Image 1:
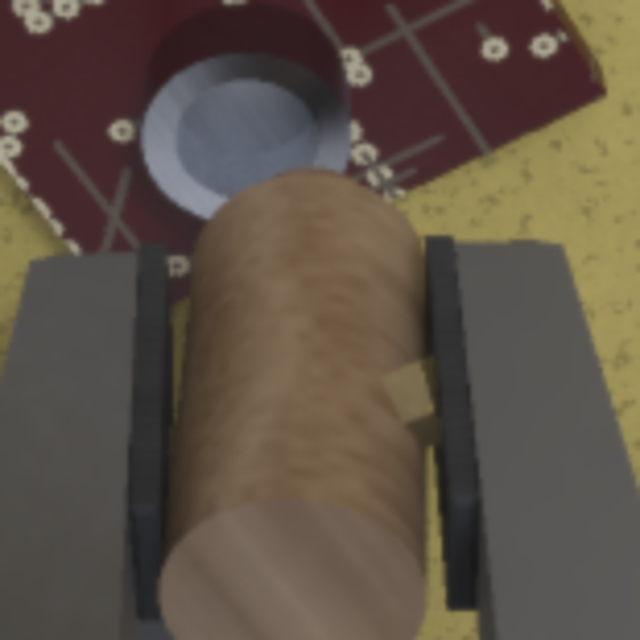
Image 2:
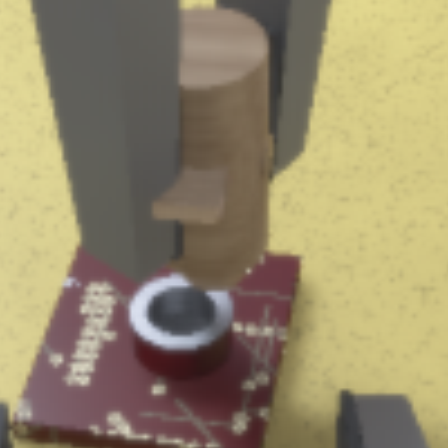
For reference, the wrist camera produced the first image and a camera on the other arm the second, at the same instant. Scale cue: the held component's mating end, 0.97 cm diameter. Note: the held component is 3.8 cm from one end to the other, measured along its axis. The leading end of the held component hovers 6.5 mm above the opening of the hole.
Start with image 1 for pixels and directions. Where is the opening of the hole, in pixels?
(247, 141)

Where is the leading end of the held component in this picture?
(312, 219)

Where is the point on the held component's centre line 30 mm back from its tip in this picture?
(297, 507)

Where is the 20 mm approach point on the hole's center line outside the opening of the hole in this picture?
(248, 313)

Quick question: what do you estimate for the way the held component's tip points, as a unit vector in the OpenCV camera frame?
[0.03, -0.61, 0.80]

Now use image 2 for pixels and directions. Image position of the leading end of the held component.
(213, 268)

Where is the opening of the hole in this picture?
(181, 310)

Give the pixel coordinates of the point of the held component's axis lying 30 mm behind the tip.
(204, 98)

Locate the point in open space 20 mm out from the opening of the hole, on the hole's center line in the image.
(177, 203)

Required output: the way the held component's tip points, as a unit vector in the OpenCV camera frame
[0.06, 0.63, 0.77]

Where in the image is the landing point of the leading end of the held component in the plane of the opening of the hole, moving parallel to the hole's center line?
(214, 301)

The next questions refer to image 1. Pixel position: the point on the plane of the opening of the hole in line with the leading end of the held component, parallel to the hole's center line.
(310, 166)

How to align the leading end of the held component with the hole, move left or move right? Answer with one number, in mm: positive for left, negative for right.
4.5

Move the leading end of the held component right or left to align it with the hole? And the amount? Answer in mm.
Left, 4.5 mm

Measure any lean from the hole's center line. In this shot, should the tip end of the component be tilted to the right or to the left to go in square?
It should be tilted to the left.

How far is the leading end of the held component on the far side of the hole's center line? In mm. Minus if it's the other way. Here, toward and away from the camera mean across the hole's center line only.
2.4

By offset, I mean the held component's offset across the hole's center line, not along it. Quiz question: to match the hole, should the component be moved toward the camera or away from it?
Toward it

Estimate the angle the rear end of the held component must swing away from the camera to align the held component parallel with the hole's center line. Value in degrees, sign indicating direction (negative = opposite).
0
